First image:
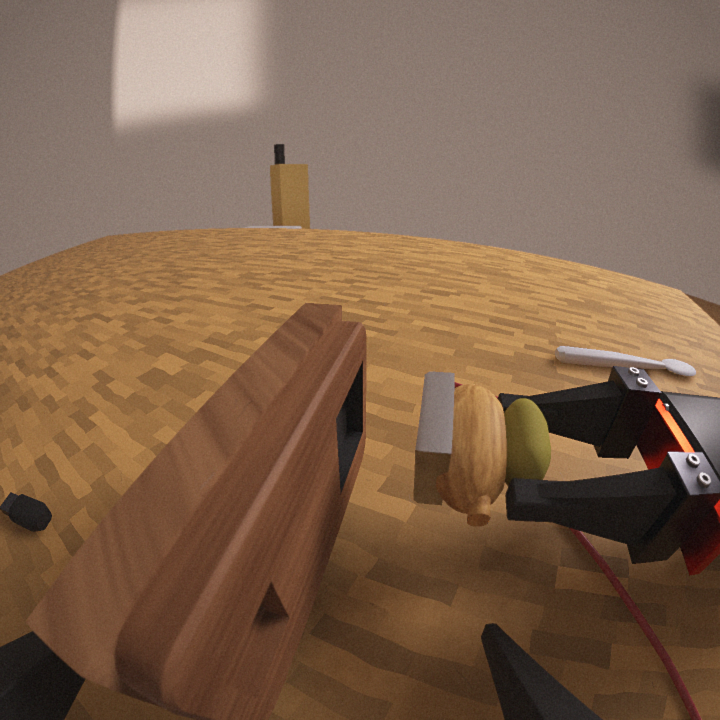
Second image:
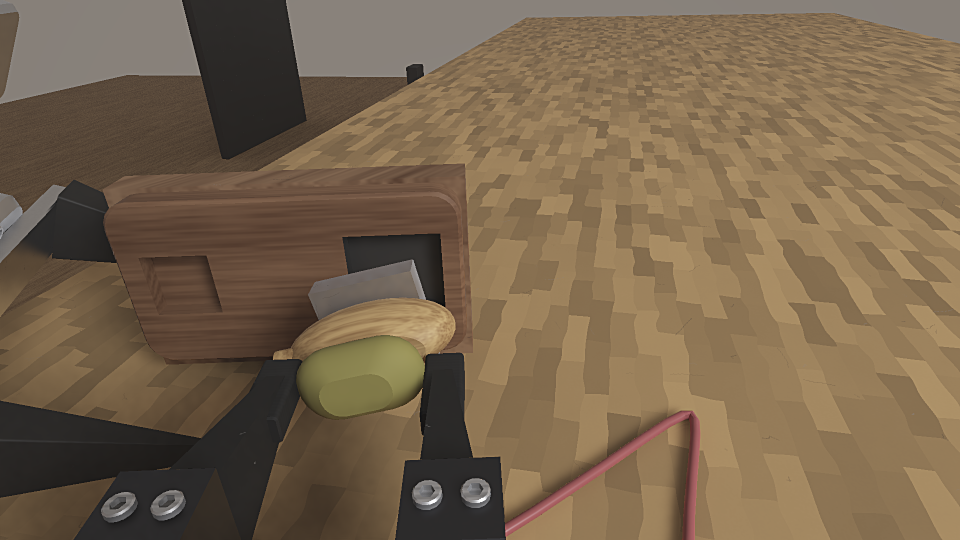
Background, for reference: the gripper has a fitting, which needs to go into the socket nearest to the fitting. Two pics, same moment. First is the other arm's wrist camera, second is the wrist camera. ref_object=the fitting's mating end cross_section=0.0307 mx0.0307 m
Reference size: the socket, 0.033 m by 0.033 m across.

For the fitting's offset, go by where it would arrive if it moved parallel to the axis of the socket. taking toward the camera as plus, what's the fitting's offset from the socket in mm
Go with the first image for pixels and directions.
+2.4 mm

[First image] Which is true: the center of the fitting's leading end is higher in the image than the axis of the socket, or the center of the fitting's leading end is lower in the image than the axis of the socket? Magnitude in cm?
0.08 cm lower

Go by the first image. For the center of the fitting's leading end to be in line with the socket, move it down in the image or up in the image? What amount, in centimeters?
0.08 cm up

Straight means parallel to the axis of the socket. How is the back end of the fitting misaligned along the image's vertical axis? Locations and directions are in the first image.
Tilted up

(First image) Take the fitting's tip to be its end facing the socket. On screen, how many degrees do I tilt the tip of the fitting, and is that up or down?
2°, up

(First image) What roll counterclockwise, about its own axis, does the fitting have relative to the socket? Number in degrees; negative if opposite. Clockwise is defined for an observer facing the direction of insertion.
12

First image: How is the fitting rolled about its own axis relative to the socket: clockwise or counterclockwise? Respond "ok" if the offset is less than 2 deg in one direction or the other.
Counterclockwise

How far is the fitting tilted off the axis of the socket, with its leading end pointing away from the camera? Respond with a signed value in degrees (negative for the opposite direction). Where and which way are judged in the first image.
2

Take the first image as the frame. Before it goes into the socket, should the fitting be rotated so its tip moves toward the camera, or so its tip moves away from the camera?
It should be rotated so its tip moves toward the camera.

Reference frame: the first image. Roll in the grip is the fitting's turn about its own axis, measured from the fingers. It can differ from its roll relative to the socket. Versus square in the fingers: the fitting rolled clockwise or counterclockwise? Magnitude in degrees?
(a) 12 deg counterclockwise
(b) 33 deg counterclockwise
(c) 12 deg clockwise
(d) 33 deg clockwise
a
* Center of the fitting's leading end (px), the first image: (419, 438)
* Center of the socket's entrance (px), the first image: (351, 426)
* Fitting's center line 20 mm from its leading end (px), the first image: (481, 443)
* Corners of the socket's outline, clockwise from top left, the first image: (362, 360), (362, 432), (340, 495), (335, 418)
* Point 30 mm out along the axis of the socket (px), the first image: (441, 438)
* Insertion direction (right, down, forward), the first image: [-0.97, -0.11, 0.21]
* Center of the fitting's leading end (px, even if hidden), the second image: (380, 311)
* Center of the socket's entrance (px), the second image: (396, 277)
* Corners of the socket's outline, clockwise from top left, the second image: (342, 236), (440, 233), (446, 315), (355, 319)
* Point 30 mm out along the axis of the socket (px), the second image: (385, 326)
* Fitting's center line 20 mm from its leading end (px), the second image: (369, 347)
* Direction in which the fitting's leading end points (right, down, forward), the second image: [-0.02, -0.41, 0.91]
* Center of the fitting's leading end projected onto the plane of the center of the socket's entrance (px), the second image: (389, 275)
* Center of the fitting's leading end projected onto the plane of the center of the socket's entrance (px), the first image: (350, 429)
